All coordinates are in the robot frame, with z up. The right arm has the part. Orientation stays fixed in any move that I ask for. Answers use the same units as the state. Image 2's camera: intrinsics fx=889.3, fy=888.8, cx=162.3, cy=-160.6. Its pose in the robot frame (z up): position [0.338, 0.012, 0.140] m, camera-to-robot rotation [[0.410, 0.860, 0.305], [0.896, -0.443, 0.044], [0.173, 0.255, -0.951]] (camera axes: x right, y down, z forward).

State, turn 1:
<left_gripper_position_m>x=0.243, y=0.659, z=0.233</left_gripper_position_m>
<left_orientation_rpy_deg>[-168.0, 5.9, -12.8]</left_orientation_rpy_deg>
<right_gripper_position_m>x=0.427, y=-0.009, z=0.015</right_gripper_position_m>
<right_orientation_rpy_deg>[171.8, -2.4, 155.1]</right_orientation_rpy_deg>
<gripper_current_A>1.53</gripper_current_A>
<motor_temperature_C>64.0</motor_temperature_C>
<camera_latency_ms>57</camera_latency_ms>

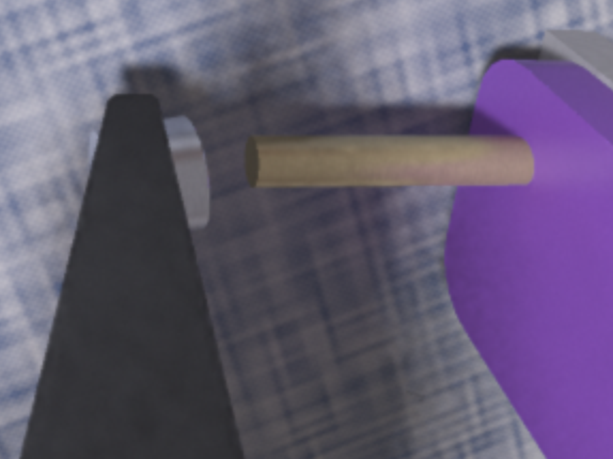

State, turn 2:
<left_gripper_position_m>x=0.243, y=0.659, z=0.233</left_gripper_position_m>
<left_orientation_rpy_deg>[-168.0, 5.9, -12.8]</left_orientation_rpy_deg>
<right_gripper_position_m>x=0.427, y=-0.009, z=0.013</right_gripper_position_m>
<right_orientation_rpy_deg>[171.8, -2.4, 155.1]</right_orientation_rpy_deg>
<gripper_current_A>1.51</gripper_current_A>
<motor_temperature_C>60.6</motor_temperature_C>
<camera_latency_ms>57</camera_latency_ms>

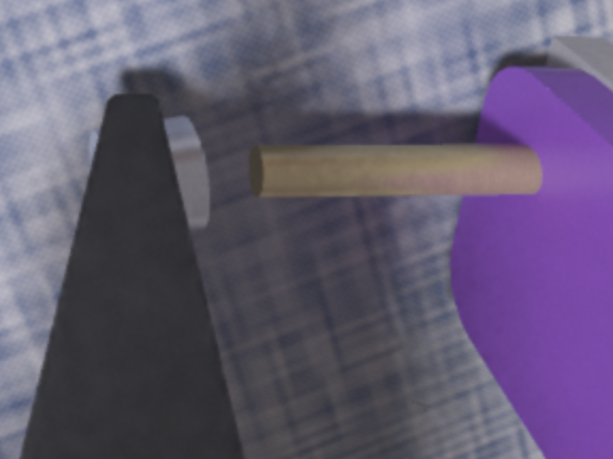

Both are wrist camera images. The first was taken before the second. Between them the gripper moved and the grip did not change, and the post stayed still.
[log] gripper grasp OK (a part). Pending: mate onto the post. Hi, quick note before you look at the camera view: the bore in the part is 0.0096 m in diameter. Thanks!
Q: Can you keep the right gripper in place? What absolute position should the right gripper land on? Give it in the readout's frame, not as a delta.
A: x=0.427, y=-0.009, z=0.013

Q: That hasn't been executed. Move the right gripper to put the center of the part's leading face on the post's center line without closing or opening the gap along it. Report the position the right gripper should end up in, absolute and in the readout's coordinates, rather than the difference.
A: x=0.427, y=-0.009, z=0.013
